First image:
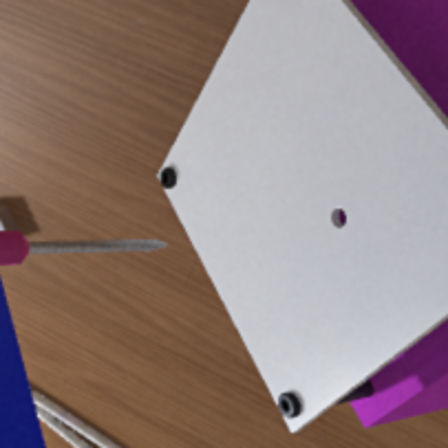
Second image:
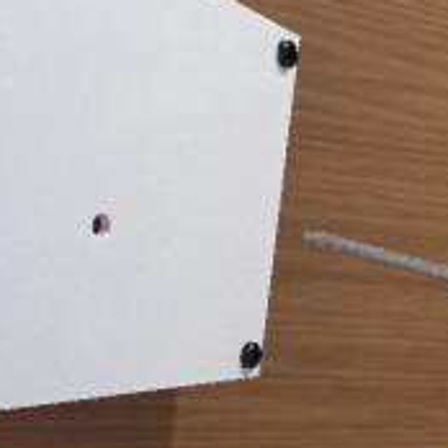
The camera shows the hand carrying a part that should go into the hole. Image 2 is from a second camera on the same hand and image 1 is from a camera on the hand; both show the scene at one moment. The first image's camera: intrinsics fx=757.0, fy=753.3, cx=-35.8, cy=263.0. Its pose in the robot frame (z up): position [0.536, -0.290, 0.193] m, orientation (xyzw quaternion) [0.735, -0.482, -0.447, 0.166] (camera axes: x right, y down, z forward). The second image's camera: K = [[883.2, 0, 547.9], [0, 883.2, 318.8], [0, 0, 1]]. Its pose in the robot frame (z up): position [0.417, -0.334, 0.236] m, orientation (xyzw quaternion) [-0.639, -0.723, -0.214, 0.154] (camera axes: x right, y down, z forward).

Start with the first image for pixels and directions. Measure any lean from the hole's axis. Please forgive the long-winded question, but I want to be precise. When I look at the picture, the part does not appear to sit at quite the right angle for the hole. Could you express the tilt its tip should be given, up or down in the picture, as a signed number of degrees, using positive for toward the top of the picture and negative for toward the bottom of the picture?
+7°
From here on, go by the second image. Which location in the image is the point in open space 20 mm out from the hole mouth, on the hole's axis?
[195, 239]
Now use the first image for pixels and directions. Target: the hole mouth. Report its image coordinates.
[338, 217]
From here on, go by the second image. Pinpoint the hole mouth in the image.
[101, 225]
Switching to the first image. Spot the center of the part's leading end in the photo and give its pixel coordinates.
[167, 244]
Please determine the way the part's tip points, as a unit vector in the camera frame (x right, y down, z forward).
[0.94, -0.03, 0.33]
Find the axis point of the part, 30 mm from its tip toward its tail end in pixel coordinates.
[35, 247]
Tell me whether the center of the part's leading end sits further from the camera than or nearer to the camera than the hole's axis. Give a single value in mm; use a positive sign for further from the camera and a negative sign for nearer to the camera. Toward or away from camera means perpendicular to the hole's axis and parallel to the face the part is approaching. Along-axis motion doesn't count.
3.9
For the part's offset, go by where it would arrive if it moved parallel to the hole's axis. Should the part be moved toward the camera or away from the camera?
toward the camera
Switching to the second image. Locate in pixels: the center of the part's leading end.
[302, 234]
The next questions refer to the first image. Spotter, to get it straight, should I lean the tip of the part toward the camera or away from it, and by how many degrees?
Toward the camera, 4°
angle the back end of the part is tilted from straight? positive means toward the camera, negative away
+4°
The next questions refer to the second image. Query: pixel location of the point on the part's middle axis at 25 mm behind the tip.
[436, 271]
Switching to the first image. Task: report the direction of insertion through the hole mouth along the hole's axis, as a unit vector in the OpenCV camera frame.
[0.96, -0.14, 0.26]
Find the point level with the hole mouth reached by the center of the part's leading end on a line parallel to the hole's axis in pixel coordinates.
[325, 220]
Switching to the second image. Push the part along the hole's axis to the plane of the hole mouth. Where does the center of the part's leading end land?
[111, 208]
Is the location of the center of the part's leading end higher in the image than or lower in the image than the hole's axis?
higher
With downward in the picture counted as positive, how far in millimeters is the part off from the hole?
-3.4 mm
